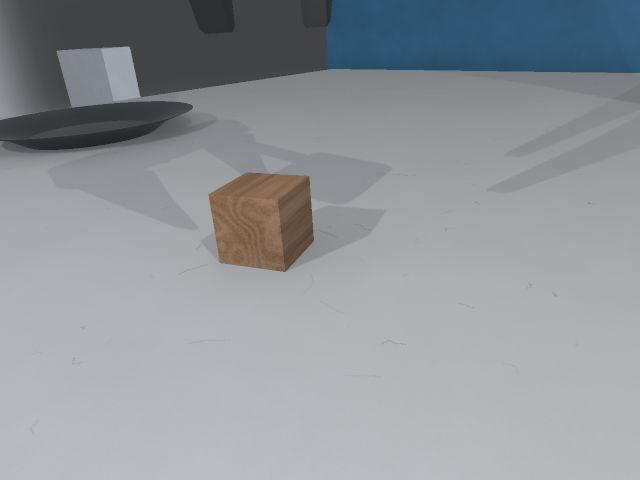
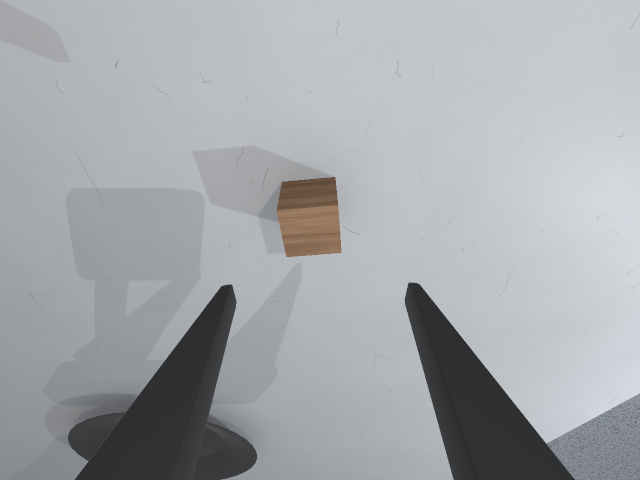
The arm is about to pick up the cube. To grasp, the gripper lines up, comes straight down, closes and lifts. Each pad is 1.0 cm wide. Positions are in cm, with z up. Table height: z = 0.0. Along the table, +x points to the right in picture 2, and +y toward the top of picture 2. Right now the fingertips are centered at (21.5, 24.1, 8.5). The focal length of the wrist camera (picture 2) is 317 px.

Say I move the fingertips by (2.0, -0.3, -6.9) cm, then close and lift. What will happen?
A finger hits the cube on the way in.

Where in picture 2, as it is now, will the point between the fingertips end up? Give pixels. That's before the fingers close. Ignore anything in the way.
(359, 195)
